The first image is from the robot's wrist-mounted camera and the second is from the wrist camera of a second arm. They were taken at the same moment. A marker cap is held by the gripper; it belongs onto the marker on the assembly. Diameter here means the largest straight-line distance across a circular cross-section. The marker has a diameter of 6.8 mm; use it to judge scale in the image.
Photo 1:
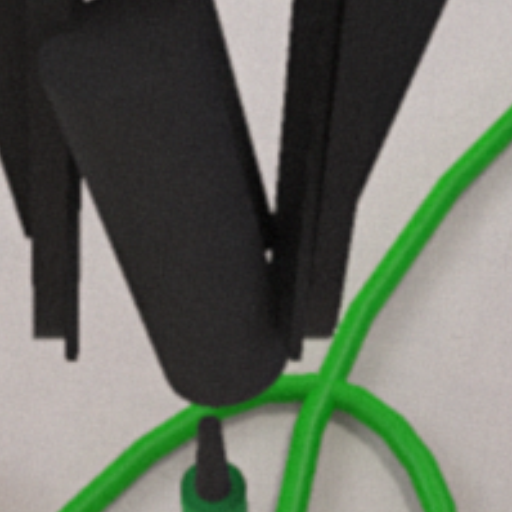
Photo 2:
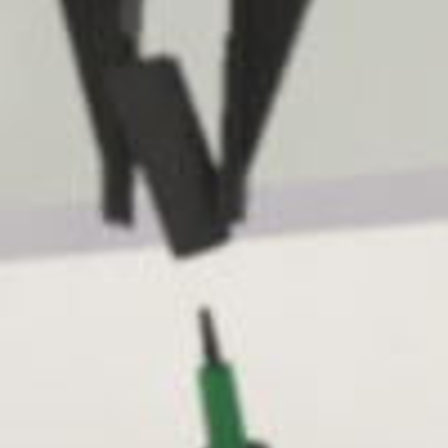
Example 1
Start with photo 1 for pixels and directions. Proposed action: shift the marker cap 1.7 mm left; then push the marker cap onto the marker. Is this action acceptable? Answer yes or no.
No. Tilt the marker cap's back end 10 degrees right, pivoting on its leading end. Then make that move, and guide it straight on.
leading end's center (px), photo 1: [226, 356]
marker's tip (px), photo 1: [209, 424]
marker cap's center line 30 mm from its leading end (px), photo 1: [129, 75]
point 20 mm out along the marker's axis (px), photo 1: [200, 275]
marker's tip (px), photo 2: [203, 308]
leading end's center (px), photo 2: [203, 250]
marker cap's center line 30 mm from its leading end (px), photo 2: [141, 79]
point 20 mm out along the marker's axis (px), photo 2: [183, 192]
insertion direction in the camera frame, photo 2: [0.13, 0.97, 0.20]
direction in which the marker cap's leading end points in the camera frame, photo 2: [0.30, 0.94, 0.17]
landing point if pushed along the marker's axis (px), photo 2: [213, 307]
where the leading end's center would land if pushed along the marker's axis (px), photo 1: [229, 425]
